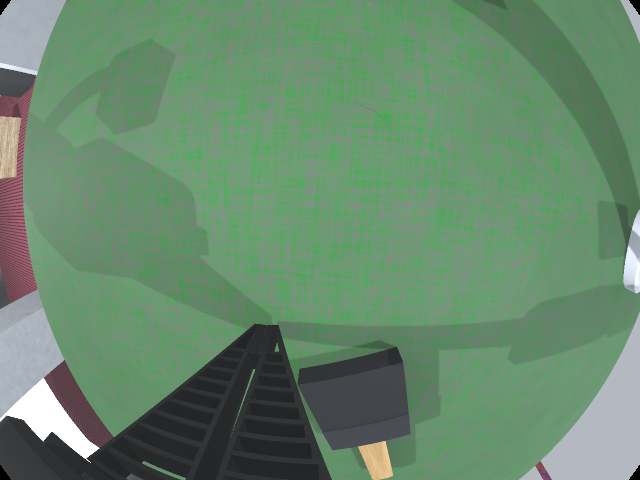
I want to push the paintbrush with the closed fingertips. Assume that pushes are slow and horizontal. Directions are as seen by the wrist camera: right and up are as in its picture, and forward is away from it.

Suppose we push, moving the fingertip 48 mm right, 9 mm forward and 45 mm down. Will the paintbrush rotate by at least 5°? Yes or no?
Yes
